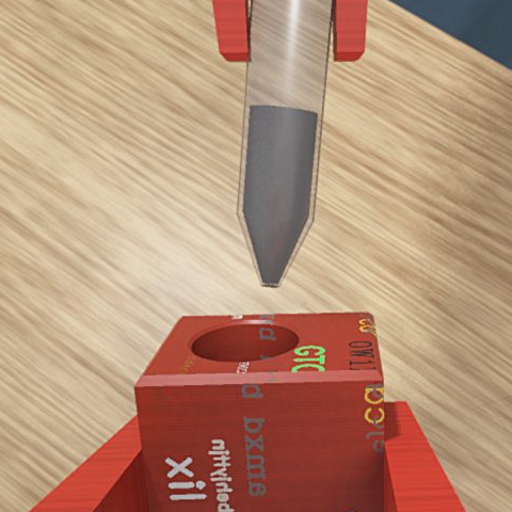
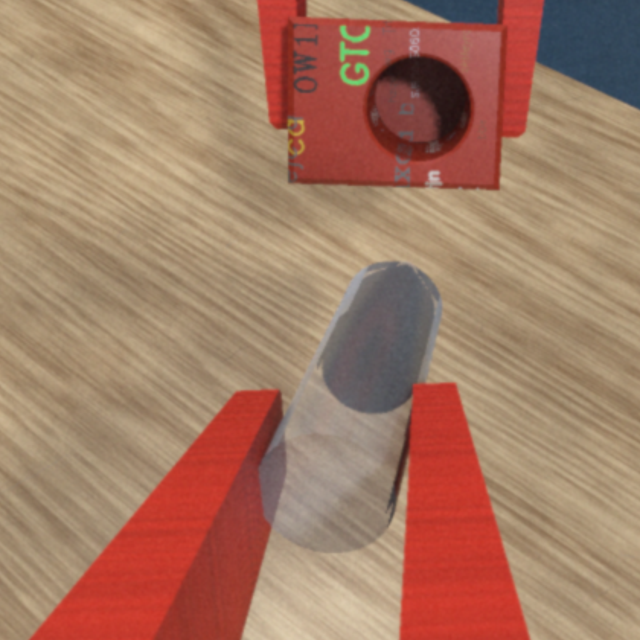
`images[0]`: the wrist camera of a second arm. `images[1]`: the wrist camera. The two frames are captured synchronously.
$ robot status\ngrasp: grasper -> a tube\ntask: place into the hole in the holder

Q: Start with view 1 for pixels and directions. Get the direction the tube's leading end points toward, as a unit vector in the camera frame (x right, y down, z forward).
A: [-0.10, 0.98, 0.15]

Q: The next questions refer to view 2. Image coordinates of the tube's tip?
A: (405, 271)

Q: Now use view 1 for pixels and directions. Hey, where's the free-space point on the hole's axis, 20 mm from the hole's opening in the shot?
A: (239, 241)

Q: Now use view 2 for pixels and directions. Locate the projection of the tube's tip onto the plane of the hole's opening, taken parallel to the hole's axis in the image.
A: (406, 271)

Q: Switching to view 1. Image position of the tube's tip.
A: (270, 286)

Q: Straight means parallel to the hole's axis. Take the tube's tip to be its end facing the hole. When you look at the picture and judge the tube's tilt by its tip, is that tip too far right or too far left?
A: The tip is too far left.

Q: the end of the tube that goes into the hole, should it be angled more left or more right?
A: right

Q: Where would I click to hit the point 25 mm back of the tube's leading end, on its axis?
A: (278, 185)

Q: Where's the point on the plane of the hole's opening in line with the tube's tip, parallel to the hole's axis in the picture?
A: (270, 288)

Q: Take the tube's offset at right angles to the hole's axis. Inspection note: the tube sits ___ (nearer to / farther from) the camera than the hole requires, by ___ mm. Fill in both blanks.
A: Farther from, 33.2 mm

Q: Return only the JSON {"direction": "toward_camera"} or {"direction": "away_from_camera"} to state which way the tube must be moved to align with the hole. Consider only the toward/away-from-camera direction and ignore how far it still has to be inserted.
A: {"direction": "toward_camera"}

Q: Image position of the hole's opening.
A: (245, 339)

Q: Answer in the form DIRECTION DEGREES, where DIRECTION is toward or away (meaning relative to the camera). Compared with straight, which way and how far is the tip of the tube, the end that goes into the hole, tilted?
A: toward 8

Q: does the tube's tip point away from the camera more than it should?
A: no

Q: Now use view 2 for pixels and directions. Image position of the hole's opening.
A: (418, 109)

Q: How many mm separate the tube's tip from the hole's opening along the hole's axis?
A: 0.6 mm

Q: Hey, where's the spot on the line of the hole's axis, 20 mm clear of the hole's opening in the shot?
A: (417, 119)
